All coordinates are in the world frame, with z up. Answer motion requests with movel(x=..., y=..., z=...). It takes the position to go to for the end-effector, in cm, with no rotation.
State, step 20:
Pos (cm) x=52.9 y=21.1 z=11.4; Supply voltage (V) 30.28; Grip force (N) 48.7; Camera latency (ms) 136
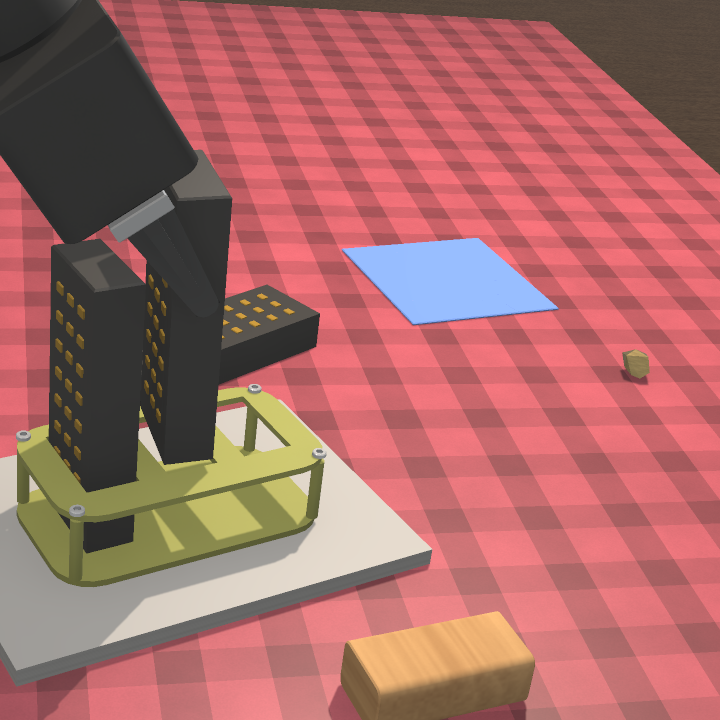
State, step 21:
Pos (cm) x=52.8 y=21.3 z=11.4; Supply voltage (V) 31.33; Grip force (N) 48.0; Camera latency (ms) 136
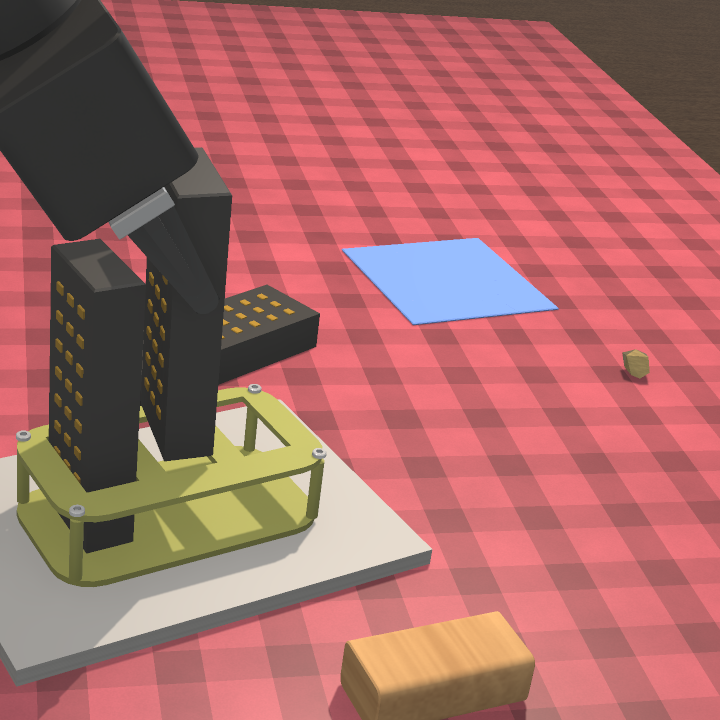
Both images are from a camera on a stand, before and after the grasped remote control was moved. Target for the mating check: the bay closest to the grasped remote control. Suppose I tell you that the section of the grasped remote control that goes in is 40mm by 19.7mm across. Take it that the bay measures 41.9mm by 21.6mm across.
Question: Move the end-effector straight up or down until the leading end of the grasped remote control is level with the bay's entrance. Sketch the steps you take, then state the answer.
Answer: Now at x=52.8 y=21.3 z=11.4
Move by x=0.0 y=0.0 z=-0.5
x: 52.8 + 0.0 = 52.8
y: 21.3 + 0.0 = 21.3
z: 11.4 - 0.5 = 10.9
Answer: movel(x=52.8, y=21.3, z=10.9)
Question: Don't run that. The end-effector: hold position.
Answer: movel(x=52.8, y=21.3, z=11.4)
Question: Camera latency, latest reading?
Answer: 136 ms
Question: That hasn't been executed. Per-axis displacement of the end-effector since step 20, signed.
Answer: x=-0.1 y=0.2 z=0.0
